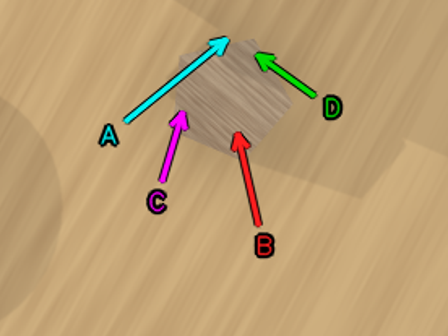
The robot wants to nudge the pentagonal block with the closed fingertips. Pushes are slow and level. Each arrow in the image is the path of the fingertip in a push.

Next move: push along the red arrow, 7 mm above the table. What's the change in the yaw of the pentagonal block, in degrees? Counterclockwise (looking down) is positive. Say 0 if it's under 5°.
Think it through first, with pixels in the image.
The push goes from [258, 224] to [237, 134].
In the image, it goes mostly up.
The center of mass is at [227, 100].
The push's line passes through the center of mass.
Pushing up, through the center of mass, slides it with almost no turn.
Answer: 0
